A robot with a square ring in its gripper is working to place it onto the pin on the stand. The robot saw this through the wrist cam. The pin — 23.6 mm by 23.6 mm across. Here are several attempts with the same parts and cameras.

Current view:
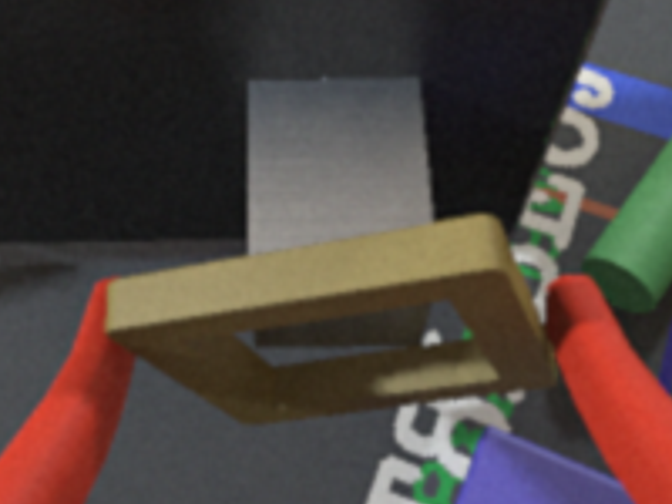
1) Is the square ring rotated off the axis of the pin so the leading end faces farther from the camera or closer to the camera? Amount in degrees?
closer, 1°

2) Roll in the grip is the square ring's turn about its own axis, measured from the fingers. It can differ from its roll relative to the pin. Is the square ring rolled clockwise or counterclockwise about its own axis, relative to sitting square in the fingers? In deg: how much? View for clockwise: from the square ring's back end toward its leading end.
counterclockwise, 19°

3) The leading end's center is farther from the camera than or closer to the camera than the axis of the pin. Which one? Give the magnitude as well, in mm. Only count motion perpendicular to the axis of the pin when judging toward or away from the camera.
closer, 3.4 mm

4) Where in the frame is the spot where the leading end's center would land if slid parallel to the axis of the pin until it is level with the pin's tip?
(346,308)

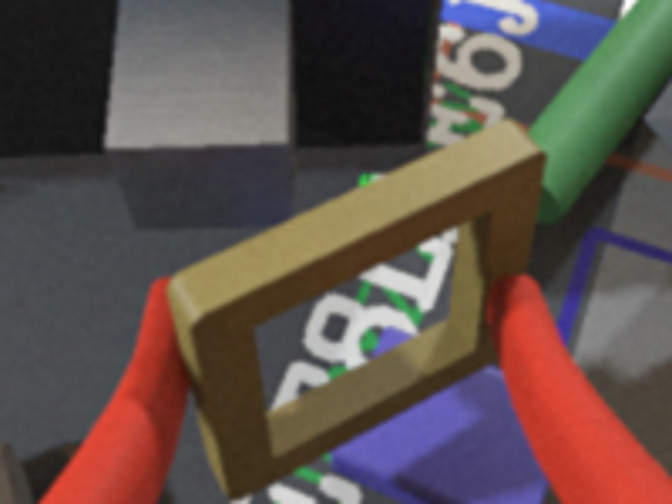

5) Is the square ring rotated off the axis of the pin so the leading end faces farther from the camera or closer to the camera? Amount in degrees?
farther, 12°

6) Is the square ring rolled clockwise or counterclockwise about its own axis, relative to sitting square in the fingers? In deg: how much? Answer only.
counterclockwise, 3°

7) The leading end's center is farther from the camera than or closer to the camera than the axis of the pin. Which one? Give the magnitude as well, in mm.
farther, 1.2 mm

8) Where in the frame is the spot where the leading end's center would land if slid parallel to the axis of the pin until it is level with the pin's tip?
(347,193)
